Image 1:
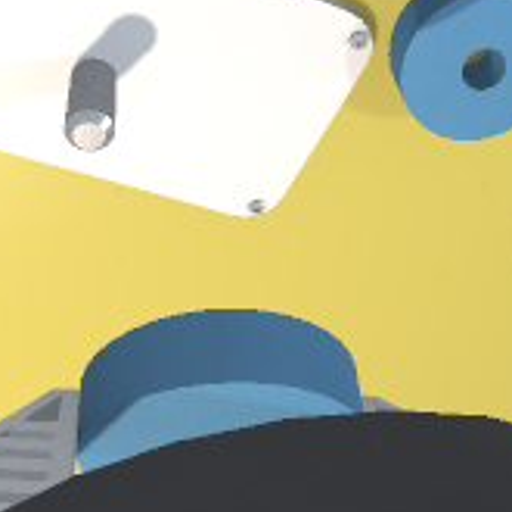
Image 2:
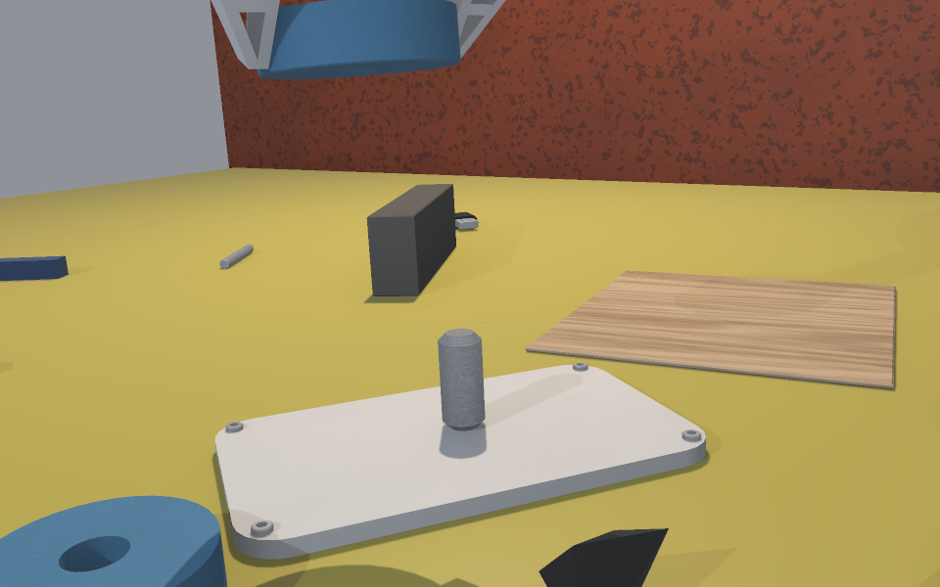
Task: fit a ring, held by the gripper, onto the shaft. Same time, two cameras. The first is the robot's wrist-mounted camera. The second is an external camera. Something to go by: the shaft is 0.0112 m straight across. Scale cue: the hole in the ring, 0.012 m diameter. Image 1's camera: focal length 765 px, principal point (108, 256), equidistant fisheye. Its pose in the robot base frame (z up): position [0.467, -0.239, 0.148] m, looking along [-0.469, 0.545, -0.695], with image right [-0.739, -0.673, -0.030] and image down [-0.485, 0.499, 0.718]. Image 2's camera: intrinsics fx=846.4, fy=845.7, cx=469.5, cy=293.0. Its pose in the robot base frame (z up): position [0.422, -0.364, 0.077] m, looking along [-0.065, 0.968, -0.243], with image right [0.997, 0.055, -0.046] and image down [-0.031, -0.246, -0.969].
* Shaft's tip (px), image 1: (88, 136)
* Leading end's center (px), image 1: (219, 391)
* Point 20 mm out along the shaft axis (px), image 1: (83, 198)
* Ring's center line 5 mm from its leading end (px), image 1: (220, 419)
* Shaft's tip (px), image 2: (459, 332)
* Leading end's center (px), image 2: (360, 70)
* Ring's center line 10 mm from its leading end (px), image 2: (356, 22)
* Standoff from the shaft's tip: 64.8 mm
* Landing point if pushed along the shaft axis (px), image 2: (382, 354)
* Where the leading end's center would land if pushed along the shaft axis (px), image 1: (198, 137)

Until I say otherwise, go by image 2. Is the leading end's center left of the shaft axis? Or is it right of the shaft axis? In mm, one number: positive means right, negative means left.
-19.1

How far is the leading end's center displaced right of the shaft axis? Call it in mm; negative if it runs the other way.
-19.1

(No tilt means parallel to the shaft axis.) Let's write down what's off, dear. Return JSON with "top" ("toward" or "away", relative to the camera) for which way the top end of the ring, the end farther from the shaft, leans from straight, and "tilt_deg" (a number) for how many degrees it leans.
{"top": "away", "tilt_deg": 3}

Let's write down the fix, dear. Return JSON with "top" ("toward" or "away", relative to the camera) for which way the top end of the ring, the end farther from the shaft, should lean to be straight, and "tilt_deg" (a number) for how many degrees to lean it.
{"top": "toward", "tilt_deg": 3}

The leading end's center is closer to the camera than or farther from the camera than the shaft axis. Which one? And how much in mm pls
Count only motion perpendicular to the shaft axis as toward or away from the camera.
Closer, 13.9 mm

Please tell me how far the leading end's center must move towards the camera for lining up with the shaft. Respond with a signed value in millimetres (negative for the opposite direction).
-13.9

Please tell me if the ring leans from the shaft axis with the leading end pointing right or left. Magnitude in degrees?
Right, 2°

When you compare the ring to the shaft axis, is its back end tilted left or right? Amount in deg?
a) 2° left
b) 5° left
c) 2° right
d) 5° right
a

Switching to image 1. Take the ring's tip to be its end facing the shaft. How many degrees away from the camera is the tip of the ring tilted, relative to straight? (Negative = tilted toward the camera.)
-3°

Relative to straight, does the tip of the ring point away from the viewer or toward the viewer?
toward

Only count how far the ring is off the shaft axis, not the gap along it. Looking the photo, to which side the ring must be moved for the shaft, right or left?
Left

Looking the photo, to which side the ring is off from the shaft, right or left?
Right

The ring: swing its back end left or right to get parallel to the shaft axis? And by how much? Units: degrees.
0°
